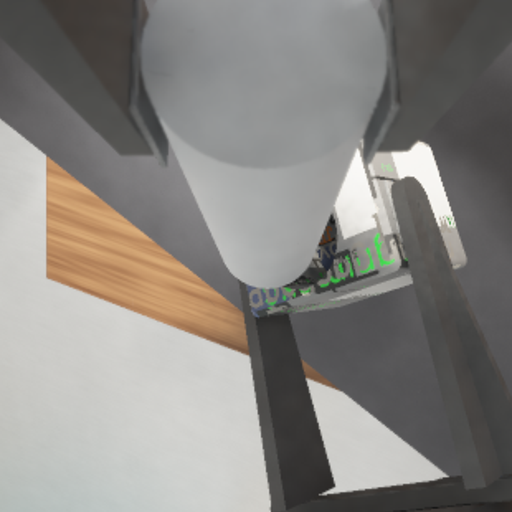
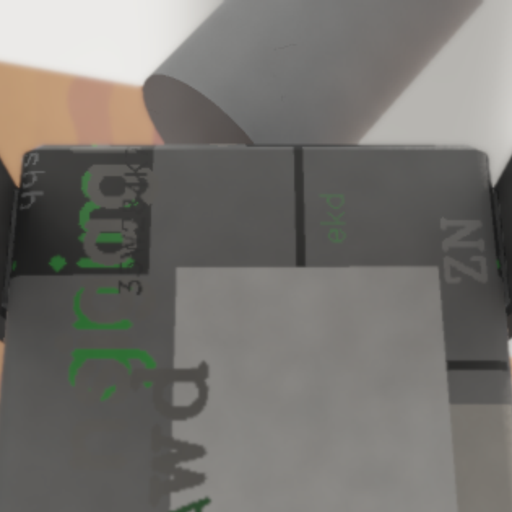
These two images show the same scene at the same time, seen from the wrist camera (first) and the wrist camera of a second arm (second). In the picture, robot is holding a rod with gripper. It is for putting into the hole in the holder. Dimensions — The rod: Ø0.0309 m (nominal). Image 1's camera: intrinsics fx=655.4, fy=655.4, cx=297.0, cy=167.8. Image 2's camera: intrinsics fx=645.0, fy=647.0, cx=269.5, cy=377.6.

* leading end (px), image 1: (267, 239)
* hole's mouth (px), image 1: (295, 238)
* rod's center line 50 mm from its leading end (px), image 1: (267, 202)
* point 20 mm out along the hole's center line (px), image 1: (255, 237)
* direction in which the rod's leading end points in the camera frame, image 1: [-0.04, 0.28, 0.96]
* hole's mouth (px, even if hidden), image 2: (235, 214)
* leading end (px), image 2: (215, 158)
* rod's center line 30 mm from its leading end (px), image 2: (331, 34)
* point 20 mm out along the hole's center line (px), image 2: (235, 103)
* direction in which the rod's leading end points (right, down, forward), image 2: [-0.64, 0.75, -0.17]
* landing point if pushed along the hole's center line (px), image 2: (214, 216)
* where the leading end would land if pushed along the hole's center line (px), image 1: (287, 239)
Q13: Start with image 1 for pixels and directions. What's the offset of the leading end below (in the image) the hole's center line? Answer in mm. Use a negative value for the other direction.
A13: +1
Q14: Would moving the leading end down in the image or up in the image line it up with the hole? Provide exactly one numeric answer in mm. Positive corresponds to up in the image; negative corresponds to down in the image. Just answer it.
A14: +1
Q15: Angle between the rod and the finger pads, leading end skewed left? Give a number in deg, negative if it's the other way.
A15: 0
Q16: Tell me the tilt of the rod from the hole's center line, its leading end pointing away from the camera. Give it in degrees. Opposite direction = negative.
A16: +39
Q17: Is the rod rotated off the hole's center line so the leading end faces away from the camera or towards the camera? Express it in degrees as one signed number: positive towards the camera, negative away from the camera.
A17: -39
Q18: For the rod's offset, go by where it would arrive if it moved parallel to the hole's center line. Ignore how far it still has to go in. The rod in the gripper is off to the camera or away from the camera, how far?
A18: Away from the camera, 3 mm.
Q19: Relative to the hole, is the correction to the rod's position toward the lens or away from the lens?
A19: Toward the lens
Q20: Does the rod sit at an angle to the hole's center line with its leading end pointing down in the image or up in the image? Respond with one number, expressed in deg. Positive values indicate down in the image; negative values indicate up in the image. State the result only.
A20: +10
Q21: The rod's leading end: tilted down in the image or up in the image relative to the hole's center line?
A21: down
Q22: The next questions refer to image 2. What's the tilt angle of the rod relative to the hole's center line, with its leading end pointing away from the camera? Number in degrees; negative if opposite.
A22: +5
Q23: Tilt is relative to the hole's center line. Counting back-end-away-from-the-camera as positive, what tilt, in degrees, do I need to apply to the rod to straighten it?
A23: 5 degrees
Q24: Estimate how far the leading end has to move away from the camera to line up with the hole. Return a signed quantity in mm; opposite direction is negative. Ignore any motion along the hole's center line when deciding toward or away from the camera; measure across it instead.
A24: -1
